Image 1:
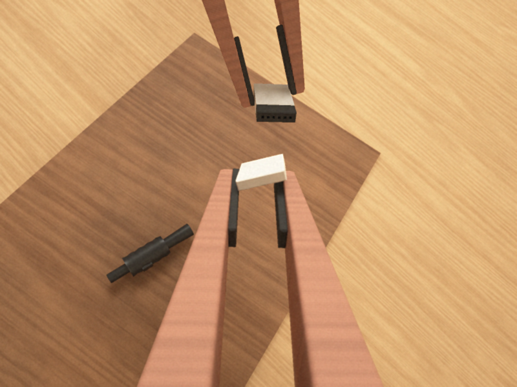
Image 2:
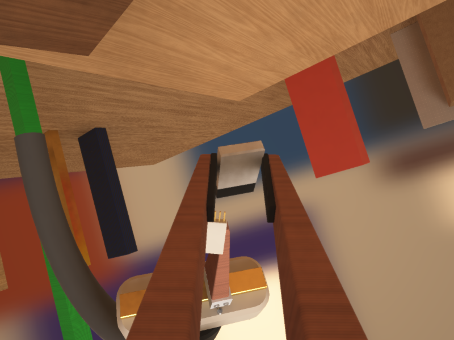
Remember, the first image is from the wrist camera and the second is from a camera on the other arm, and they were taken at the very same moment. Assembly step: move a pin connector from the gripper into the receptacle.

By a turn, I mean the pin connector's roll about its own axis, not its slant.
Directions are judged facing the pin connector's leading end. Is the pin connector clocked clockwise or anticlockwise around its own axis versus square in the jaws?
Clockwise

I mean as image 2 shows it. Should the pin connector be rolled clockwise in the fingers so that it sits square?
No

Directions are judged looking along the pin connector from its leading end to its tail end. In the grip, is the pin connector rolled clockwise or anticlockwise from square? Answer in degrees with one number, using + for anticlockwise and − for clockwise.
-16

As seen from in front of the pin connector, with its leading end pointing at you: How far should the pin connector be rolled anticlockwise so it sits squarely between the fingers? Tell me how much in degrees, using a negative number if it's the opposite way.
16

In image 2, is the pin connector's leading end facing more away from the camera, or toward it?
Toward
